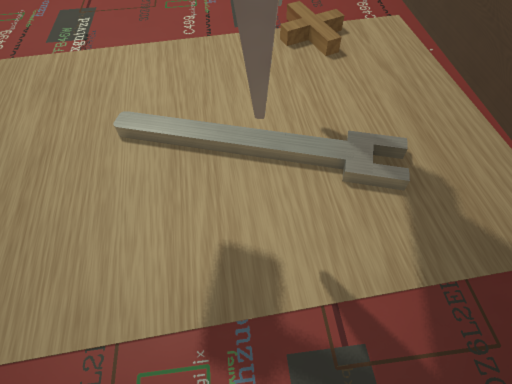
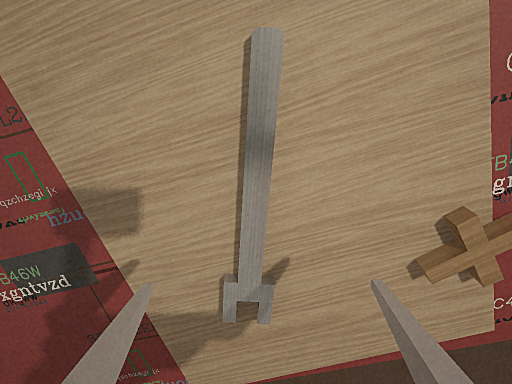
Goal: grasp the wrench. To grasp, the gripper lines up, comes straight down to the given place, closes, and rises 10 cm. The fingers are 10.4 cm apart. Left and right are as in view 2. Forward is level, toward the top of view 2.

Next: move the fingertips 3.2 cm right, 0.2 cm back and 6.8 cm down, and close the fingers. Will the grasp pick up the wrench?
Yes.

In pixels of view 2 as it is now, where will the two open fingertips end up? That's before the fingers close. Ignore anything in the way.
(231, 221) and (381, 218)

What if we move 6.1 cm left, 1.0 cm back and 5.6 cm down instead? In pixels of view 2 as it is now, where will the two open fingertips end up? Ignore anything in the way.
(92, 241) and (246, 238)
